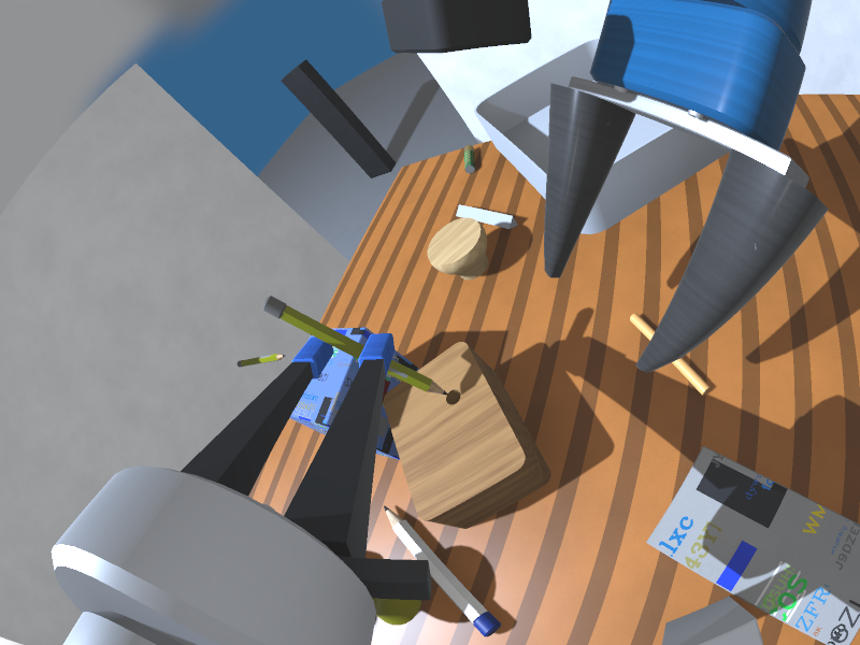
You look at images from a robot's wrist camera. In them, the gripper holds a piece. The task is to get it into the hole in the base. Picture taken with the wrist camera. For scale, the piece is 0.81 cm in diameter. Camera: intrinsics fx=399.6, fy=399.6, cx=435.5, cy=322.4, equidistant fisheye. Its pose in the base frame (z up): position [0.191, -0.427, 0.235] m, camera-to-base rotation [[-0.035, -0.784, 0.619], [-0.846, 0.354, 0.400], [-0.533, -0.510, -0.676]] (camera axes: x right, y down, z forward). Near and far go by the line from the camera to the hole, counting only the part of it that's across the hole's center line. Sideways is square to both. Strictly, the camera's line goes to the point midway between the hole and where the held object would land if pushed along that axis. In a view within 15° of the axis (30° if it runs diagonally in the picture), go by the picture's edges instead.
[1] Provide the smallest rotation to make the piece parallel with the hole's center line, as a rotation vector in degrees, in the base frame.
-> [28, -14, 0]
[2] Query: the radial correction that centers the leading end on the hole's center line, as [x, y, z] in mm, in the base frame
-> [1.0, 0.0, 0.0]
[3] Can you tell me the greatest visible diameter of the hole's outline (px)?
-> 17
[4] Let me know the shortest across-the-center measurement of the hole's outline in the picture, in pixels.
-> 13
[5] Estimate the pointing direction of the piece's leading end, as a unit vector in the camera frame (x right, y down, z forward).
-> [0.85, 0.46, 0.25]
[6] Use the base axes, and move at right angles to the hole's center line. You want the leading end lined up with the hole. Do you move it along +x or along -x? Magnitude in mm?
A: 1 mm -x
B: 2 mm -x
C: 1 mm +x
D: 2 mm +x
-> C
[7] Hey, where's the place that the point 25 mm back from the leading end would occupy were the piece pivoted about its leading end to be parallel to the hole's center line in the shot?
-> (420, 374)
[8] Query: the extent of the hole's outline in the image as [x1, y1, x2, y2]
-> [446, 389, 460, 404]
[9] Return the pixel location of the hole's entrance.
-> (453, 397)
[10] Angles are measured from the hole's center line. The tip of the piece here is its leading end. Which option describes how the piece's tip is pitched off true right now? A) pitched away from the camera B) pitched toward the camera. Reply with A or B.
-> B
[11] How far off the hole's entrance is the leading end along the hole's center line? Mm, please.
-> 6 mm
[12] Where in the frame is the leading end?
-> (447, 394)
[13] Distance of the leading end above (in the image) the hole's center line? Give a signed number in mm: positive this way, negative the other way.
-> -1
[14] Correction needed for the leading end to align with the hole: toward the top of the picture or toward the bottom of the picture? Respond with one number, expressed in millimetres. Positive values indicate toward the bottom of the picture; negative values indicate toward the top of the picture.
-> -1
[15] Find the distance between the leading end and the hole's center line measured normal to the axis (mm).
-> 1
